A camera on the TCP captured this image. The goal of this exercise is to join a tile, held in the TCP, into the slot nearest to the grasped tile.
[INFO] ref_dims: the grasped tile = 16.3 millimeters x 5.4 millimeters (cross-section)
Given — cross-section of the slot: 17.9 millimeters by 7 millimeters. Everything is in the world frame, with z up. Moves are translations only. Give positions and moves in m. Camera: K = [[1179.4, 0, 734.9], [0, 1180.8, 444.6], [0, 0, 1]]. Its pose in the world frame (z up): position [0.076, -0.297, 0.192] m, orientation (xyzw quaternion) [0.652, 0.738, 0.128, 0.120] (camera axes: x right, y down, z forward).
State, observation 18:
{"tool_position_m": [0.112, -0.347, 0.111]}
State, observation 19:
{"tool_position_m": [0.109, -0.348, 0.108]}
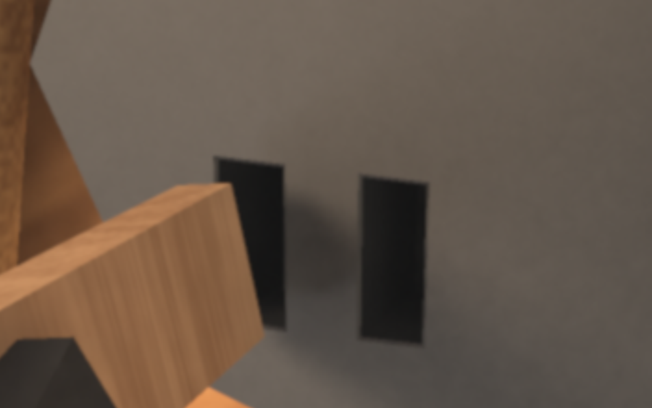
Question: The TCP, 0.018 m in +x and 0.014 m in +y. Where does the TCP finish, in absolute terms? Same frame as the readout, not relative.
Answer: [0.127, -0.334, 0.108]

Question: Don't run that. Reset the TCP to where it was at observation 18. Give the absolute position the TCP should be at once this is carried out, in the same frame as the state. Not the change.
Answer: [0.112, -0.347, 0.111]

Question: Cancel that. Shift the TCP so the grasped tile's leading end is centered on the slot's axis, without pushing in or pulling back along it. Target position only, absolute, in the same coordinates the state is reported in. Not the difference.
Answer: [0.109, -0.348, 0.108]
